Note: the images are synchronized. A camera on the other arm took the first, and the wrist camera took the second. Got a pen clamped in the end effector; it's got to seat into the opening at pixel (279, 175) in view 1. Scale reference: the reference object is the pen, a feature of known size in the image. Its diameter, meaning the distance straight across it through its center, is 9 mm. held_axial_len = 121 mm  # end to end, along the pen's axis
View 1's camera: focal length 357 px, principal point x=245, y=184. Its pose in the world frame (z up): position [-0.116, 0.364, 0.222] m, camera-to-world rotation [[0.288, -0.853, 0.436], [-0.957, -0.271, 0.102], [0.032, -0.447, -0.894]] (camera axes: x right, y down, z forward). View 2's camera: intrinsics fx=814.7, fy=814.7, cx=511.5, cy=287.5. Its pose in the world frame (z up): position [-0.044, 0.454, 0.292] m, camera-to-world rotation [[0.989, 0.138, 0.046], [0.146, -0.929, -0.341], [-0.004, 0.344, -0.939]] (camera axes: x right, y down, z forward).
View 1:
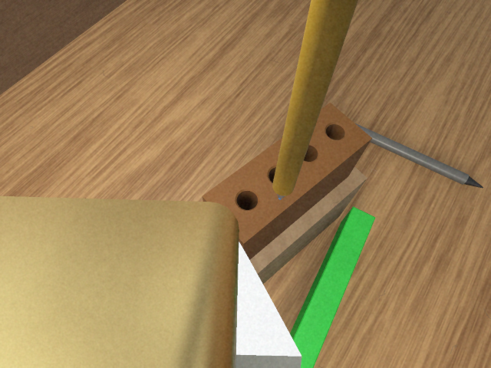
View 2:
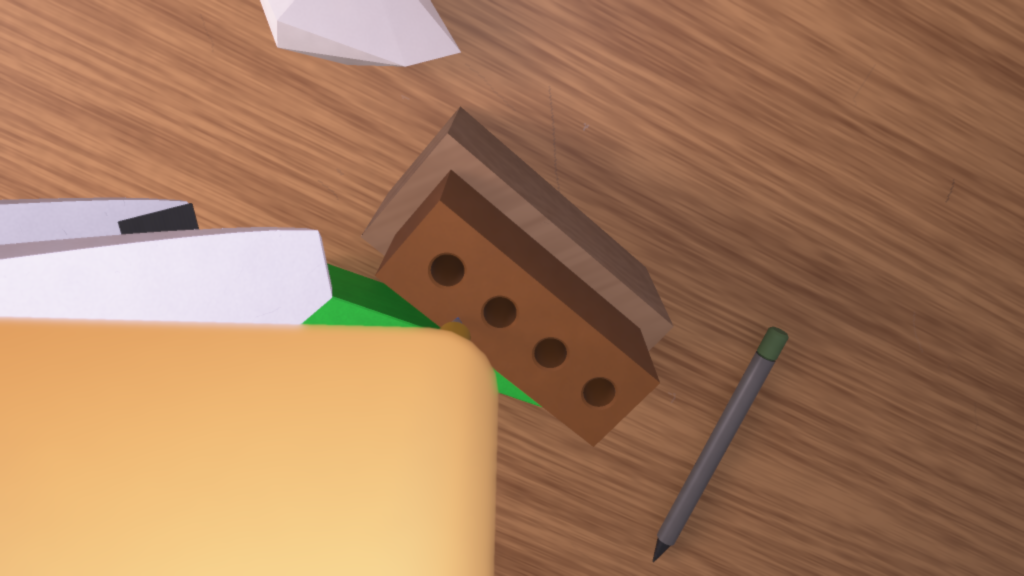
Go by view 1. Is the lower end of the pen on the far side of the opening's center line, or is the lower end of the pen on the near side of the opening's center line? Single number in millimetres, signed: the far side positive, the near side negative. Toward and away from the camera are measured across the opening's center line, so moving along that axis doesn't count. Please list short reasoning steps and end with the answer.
View 1: leading end at x=279, y=198, opening at x=279, y=175
View 2: leading end at x=457, y=318, opening at x=500, y=313
Let g be the gap along the axis, d the offset away from view 1's camera, and s the offset to the right in view 1
s ≈ 3.1 mm
In view 1 it looks -10.3 mm out along the axis: 0.48 g + 0.88 d - 0.02 s = -10.3
In view 2 it looks -11.9 mm across the axis (right is positive): 1.0 d - 0.08 s = -11.9
Solving: g = 0.0 mm, d = -11.7 mm
=> -11.7

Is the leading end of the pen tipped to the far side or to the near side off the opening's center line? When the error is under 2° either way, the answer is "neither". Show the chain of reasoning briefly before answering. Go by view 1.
If it were straight, the pen would be seen about 25° from end-on
It's seen about 25° from end-on
Its back end leans 25 - 25 = 0°
=> neither

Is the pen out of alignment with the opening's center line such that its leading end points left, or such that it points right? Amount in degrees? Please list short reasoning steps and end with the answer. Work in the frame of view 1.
Leading end at x=279, y=198
50 mm back along its center line: x=296, y=136
If it were straight, that would be at x=298, y=135
The difference has a component of 0.9 px left
At about 3.1 px/mm, that's 0.9 / 3.1 = 0.3 mm
Its back end leans asin(0.3 / 50) = 0° that way
=> 0°

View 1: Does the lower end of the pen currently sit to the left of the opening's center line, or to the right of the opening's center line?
right

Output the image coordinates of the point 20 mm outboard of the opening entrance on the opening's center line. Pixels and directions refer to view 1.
x=284, y=152

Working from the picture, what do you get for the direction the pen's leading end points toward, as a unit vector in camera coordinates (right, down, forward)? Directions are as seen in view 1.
[-0.02, 0.44, 0.90]

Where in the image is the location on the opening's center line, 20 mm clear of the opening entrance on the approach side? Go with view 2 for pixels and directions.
x=498, y=342

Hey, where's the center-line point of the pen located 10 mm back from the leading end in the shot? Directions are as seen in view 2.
x=455, y=332

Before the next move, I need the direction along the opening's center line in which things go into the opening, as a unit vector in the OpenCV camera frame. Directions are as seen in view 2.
[0.00, -0.34, 0.94]

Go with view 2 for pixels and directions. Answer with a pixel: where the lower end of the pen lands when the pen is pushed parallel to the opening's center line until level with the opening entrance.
x=458, y=318

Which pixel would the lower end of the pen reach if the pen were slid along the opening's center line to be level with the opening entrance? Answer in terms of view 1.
x=279, y=198
